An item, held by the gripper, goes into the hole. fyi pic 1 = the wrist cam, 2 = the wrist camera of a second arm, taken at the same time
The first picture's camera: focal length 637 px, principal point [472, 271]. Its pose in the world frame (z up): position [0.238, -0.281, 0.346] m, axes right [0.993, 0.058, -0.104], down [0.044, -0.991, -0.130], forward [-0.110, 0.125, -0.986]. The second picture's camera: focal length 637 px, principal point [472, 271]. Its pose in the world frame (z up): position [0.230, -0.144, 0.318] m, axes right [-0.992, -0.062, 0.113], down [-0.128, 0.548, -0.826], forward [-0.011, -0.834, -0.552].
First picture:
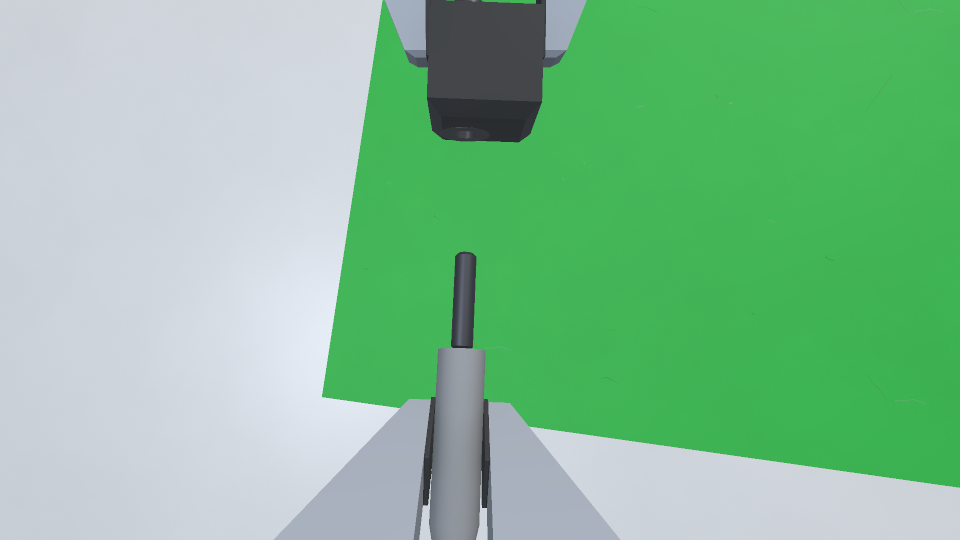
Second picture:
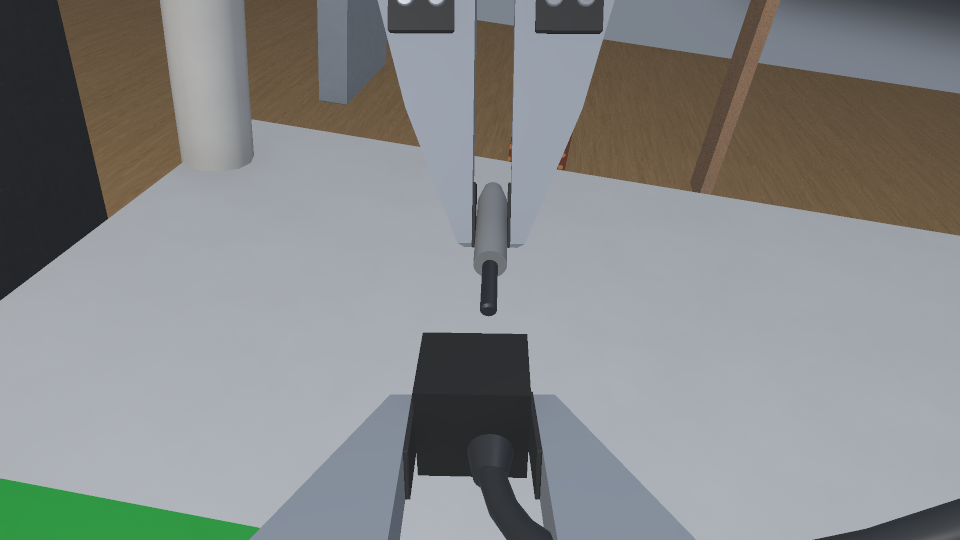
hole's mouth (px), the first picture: [464, 134]
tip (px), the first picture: [466, 253]
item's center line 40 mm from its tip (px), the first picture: [456, 476]
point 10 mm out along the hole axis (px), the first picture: [463, 186]
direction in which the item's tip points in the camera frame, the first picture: [0.04, -0.98, 0.20]
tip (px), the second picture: [488, 311]
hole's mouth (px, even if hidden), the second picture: [491, 378]
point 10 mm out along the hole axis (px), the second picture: [492, 348]
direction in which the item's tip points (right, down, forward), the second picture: [-0.04, 0.61, -0.79]
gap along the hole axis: 22.9 mm
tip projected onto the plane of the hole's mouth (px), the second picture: [486, 375]
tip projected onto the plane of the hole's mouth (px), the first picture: [470, 133]
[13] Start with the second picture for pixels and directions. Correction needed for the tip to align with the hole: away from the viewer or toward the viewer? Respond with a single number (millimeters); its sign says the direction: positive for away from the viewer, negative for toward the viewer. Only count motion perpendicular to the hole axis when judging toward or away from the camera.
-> 0.8
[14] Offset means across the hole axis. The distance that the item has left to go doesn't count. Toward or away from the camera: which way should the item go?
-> Away from the camera
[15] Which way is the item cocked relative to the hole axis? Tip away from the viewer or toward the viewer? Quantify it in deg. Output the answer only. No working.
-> away, 8°
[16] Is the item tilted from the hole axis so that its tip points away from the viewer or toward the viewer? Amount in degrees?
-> away, 8°
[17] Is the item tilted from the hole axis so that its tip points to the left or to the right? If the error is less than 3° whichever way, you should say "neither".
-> neither
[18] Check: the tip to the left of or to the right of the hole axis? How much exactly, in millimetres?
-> left, 1.0 mm
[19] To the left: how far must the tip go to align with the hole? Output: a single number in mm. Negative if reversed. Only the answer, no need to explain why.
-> -1.0
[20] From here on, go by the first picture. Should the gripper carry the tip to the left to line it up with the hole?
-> yes
